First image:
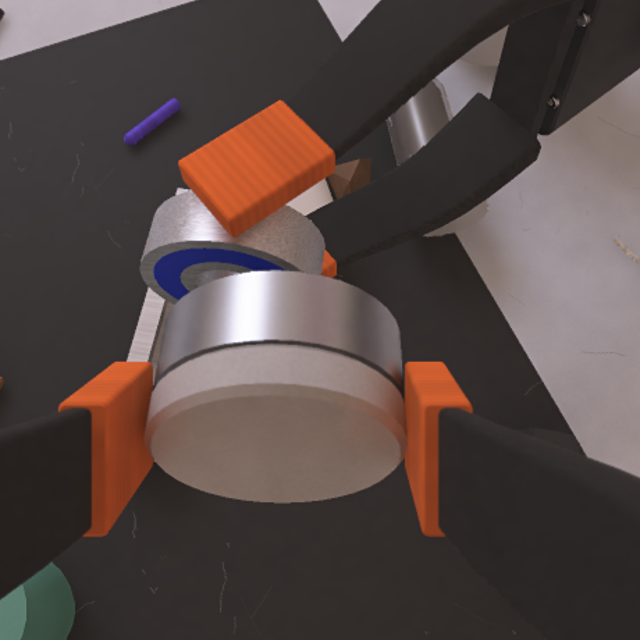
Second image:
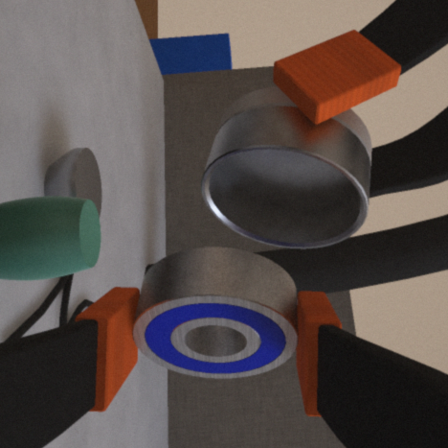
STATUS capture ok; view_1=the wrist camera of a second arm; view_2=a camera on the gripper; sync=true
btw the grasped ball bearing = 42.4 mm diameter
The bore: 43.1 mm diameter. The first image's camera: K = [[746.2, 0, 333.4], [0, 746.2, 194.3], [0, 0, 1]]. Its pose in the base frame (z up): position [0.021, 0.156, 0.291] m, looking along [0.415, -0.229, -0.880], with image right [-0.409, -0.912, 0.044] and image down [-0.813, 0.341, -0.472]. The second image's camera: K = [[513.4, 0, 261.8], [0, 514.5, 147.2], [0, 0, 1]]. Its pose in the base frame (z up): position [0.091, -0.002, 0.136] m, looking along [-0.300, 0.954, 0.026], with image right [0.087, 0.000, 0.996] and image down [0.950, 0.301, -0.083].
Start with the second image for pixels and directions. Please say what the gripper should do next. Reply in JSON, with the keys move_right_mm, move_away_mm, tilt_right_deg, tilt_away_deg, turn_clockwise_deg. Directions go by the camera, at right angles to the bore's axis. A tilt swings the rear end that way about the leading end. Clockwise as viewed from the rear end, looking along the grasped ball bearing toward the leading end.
{"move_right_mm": 11.6, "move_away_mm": -15.9, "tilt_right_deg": -9, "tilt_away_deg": 8, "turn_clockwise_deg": 0}
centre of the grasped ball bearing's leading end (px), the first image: [229, 286]
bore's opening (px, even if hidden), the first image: [282, 340]
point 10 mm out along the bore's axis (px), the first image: [284, 299]
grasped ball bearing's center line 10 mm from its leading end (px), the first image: [237, 249]
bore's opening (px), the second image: [282, 203]
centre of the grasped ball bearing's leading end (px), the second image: [219, 294]
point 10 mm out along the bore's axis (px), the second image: [276, 233]
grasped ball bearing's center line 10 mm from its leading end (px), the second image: [216, 328]
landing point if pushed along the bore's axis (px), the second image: [237, 224]
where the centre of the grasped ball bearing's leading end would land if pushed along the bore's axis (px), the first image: [219, 374]
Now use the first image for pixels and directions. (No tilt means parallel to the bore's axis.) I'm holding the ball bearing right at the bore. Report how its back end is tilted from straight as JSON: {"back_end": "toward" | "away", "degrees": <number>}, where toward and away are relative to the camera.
{"back_end": "toward", "degrees": 10}
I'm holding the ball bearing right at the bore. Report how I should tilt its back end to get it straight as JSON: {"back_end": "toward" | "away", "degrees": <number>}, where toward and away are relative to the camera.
{"back_end": "away", "degrees": 10}
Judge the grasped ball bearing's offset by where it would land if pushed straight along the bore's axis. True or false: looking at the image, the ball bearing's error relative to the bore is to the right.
False
